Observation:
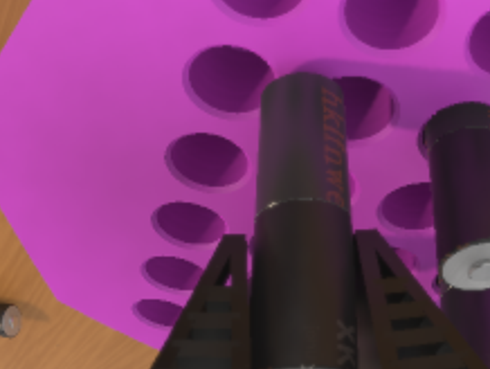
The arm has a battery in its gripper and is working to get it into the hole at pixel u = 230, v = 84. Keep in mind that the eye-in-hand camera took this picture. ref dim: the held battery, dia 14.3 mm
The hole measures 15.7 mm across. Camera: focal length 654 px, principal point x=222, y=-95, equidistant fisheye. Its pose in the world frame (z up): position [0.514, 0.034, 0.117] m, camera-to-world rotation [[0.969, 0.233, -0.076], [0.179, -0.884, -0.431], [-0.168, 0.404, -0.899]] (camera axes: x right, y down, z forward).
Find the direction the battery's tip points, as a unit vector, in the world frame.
[-0.11, 0.12, -0.99]

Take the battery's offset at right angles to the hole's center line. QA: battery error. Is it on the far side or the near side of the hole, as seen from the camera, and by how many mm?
Near side, 2 mm

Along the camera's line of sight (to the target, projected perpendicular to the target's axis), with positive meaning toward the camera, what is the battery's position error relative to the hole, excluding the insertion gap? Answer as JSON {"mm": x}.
{"mm": 2}

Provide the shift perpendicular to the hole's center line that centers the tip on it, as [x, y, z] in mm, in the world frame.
[-12.5, -2.7, 0.0]

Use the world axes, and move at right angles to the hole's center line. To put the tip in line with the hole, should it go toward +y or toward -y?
-y

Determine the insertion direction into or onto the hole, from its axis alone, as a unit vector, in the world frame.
[0.00, 0.00, -1.00]

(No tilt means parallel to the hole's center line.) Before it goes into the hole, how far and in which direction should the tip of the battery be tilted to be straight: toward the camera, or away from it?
7.4° away from the camera

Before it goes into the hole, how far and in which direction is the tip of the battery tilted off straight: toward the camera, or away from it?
7.4° toward the camera

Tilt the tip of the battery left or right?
Right

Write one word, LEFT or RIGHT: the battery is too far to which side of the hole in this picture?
RIGHT

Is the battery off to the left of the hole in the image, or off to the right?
It's off to the right.
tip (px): x=302, y=98
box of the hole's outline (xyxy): [187, 48, 274, 116]
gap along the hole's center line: 3 mm
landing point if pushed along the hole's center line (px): x=303, y=89
